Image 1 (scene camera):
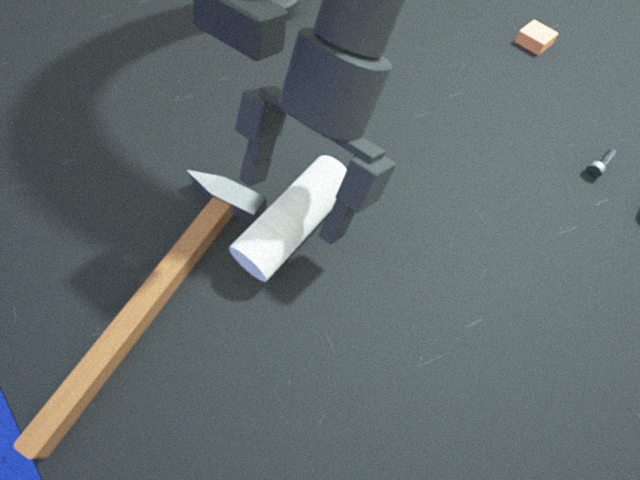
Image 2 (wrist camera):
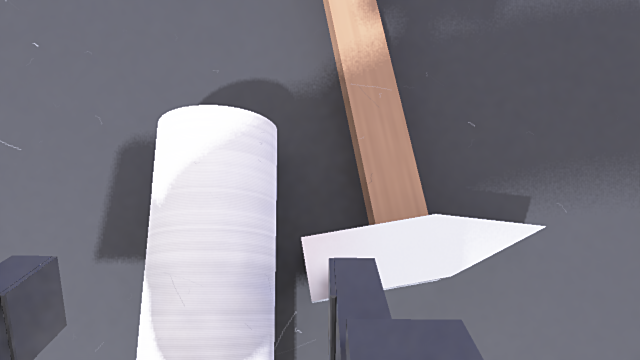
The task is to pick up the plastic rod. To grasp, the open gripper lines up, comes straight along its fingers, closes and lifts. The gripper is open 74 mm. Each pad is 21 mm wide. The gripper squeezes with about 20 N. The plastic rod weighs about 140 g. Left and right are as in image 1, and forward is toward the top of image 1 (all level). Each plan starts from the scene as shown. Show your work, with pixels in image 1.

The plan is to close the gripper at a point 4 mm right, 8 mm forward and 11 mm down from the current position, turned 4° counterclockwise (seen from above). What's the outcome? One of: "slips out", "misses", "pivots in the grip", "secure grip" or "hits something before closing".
Open fingertips: (262, 185) and (331, 227)
Their height above the table: 28 mm
Way in: clear.
The fingers overlap it by 20 mm from their tips.
Width at the pads: 39 mm
Once gripped, the pads press on it about 10° from head-on.
Weight: about 140 g
Center of mass: (293, 216)
The pads can hold that.
Answer: secure grip

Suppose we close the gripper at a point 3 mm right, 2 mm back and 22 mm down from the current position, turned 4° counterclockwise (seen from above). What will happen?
Open fingertips: (262, 201) and (330, 243)
Their height above the table: 17 mm
Way in: a finger hits the hammer at (264, 196).
Answer: A finger hits the hammer on the way in.

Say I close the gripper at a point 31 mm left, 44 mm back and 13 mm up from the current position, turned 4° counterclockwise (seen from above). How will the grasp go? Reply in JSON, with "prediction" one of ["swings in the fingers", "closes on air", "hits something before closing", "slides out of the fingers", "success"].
Open fingertips: (209, 221) and (285, 272)
Their height above the table: 52 mm
Way in: clear.
Between the pads: nothing. They close 7 mm short of it.
Answer: {"prediction": "closes on air"}

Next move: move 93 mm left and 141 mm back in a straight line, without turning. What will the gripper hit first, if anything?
Path of the gripper's tip: (290, 206) to (145, 384)
Height above the table: 39 mm to 39 mm
Nothing is in the way.
Answer: Nothing

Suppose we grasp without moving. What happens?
Open fingertips: (258, 183) and (325, 231)
Their height above the table: 39 mm
Way in: clear.
The fingers overlap it by 8 mm from their tips.
They meet a corner or a slope.
That's too steep for friction to hold.
Answer: It slips out of the fingers as they lift.
